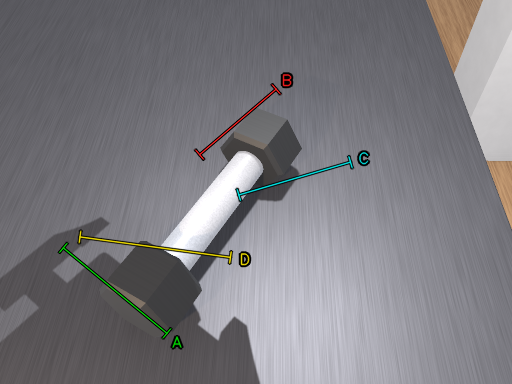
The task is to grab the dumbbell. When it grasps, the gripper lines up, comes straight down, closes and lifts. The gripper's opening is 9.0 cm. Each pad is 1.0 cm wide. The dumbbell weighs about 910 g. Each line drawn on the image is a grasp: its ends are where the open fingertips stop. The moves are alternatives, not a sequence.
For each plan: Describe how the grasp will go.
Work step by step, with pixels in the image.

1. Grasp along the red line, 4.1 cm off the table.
Open fingertips: [199, 154] and [276, 89]
Way in: clear.
The fingers overlap it by 0.7 cm from their tips.
They only catch its edge, so the first finger pushes it aside.
Answer: A finger catches its edge, and pushes it aside.

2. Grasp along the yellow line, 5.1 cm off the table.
Open fingertips: [79, 236] and [230, 257]
Way in: clear.
Between the pads: nothing. They close 0.3 cm short of it.
Answer: The fingers miss it, and close on air.
